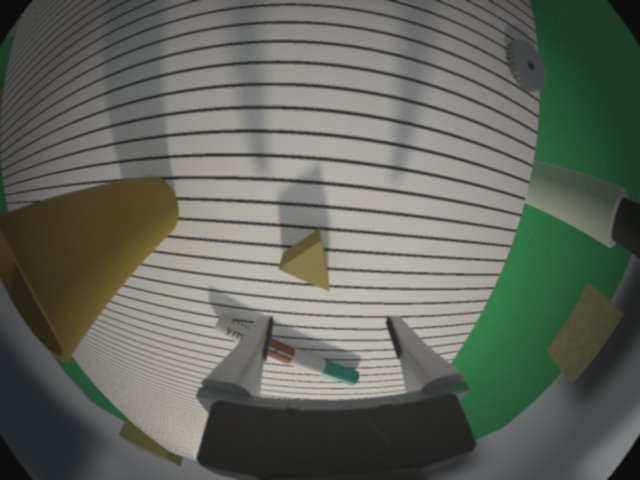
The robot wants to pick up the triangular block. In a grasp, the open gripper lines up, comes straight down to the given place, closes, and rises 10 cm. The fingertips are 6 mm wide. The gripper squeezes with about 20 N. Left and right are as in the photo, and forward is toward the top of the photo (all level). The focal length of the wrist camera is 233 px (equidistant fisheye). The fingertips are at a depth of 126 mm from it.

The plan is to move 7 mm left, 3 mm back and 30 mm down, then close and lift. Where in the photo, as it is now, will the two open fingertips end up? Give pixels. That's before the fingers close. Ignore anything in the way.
[270, 292] and [365, 293]

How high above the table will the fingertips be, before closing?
9 mm

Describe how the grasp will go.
The fingers miss it, and close on air.

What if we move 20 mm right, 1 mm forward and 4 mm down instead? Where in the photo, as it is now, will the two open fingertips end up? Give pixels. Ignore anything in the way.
[308, 314] and [415, 311]

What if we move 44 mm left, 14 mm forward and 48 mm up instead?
[160, 359] and [308, 380]

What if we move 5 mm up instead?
[272, 325] and [388, 324]
